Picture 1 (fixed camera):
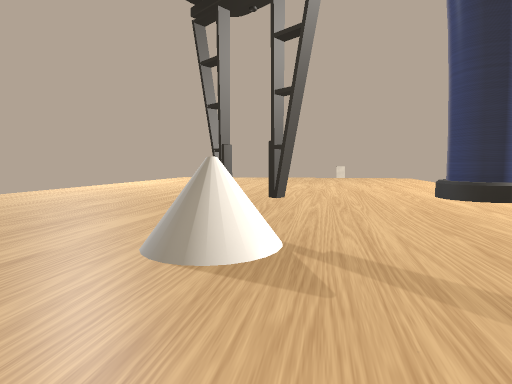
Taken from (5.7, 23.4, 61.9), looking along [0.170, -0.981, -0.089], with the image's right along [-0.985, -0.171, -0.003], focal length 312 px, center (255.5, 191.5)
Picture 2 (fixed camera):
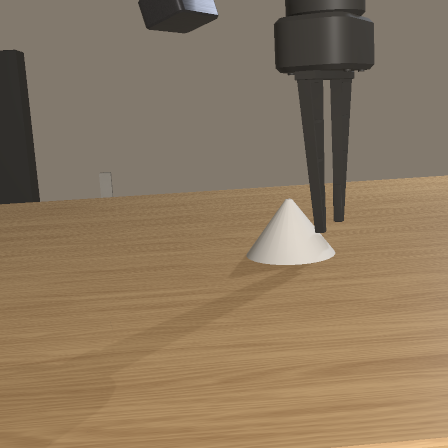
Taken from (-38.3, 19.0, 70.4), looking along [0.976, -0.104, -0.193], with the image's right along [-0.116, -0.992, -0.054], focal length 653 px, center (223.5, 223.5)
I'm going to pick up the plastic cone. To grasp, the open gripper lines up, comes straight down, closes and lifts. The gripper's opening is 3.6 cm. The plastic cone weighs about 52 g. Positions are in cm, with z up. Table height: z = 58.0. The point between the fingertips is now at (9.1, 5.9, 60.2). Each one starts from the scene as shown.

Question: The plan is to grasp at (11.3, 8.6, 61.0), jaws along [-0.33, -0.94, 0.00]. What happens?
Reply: It slips out of the fingers as they lift.

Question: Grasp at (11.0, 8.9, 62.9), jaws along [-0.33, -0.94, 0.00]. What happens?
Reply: The fingers miss it, and close on air.

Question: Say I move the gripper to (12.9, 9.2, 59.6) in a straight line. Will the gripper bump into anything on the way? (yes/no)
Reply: yes

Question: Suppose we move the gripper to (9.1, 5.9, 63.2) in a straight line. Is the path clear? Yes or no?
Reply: Yes
